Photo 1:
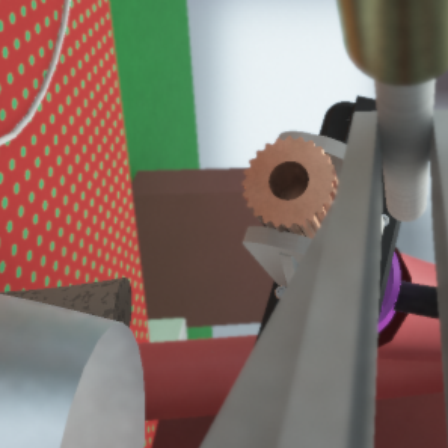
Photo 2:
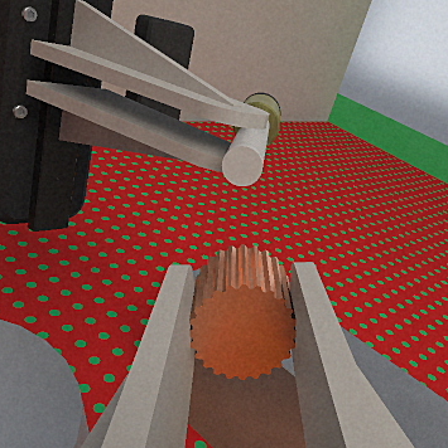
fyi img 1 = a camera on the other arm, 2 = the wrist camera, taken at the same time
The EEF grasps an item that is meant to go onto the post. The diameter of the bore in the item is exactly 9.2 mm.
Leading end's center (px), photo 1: (288, 180)
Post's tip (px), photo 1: (406, 202)
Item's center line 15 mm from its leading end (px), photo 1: (297, 196)
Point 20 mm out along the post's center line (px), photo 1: (407, 228)
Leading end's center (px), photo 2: (242, 287)
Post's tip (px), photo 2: (242, 166)
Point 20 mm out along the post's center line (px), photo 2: (234, 189)
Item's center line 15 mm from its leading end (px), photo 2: (243, 321)
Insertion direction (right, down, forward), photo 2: [0.05, -0.30, 0.95]
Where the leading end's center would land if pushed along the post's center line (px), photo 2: (243, 283)
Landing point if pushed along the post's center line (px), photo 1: (286, 176)

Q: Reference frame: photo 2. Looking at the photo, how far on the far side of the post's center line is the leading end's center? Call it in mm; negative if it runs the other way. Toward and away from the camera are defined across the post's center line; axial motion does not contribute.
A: 27.0

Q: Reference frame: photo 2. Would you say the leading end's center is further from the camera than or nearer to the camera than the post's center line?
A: Further

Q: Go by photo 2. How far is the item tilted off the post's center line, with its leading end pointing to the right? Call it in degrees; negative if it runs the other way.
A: -5

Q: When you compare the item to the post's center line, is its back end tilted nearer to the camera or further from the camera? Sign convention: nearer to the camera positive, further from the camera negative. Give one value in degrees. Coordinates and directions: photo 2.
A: -1
